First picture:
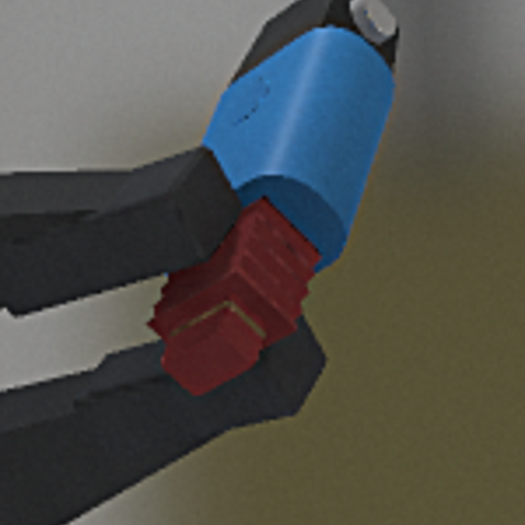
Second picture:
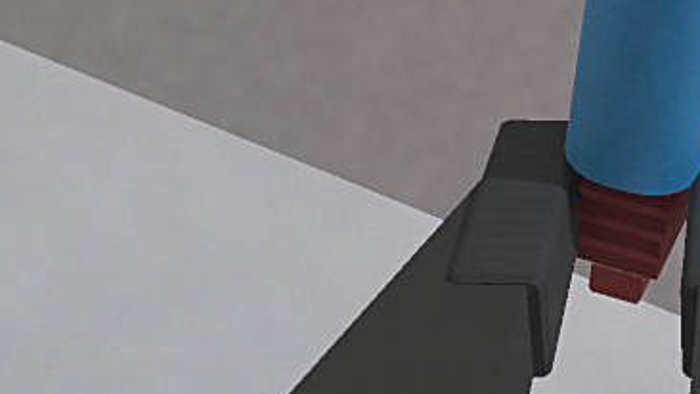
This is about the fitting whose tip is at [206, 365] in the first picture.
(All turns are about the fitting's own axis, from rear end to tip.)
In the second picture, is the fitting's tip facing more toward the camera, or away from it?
away
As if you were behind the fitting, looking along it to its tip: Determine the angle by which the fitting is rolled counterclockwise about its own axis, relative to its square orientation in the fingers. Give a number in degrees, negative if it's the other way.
-12
